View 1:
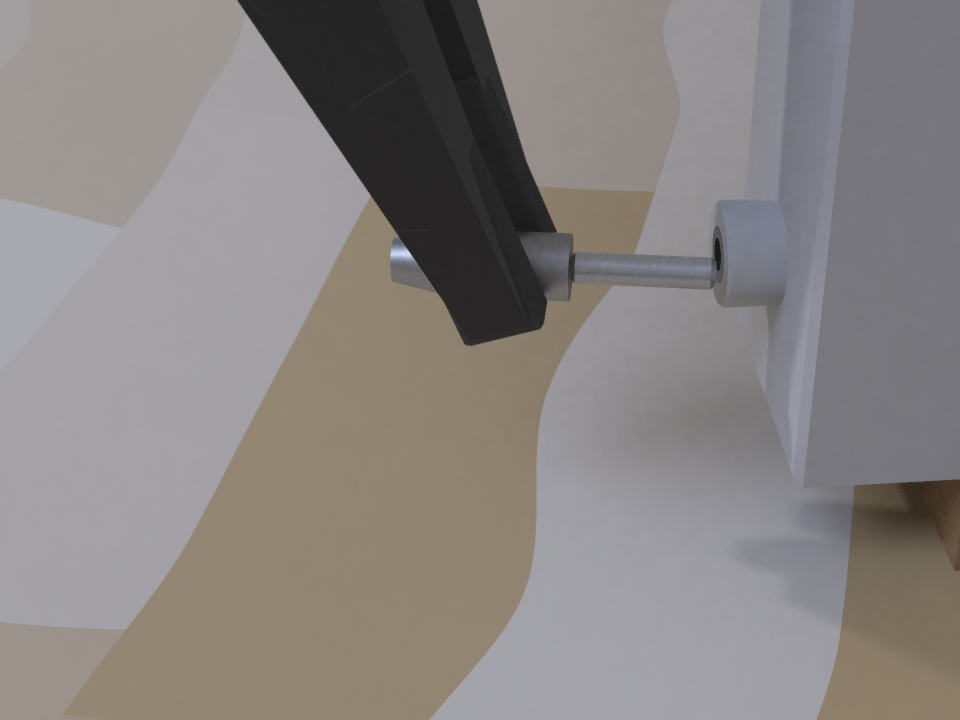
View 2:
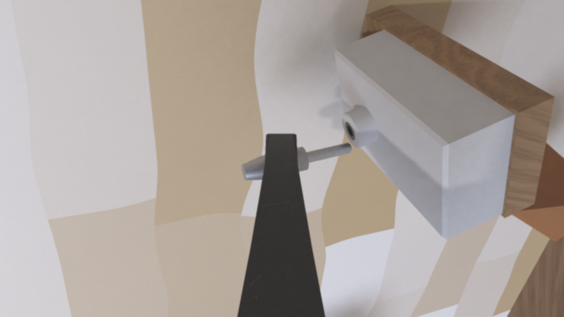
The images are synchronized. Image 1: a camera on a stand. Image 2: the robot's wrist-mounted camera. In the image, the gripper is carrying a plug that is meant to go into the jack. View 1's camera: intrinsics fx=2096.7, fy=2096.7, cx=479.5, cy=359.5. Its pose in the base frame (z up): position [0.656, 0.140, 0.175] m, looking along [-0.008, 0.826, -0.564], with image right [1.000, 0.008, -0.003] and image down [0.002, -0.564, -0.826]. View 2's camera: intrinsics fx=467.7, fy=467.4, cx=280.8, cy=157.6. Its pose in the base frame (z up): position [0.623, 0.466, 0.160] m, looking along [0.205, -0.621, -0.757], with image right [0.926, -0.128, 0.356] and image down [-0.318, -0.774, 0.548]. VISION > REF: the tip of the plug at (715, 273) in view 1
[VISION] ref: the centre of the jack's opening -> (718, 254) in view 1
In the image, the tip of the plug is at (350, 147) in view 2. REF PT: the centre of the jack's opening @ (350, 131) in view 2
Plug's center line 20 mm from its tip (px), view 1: (554, 266)
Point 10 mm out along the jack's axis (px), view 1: (639, 258)
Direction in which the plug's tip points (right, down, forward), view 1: [0.99, 0.05, -0.11]
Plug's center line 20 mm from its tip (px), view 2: (299, 159)
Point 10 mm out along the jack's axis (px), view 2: (325, 141)
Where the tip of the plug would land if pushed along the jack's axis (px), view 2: (353, 146)
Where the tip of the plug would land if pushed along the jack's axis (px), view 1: (727, 273)
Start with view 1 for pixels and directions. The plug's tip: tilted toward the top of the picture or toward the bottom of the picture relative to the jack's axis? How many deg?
5.3° down
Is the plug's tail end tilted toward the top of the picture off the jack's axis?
Yes
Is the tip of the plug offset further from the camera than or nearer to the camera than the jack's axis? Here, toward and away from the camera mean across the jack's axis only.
Nearer
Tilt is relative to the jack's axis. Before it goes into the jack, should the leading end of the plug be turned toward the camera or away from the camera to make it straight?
away
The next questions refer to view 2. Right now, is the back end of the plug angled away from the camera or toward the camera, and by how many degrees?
Toward the camera, 7.0 degrees
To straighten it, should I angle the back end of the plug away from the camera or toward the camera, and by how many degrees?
Away from the camera, 7.0 degrees
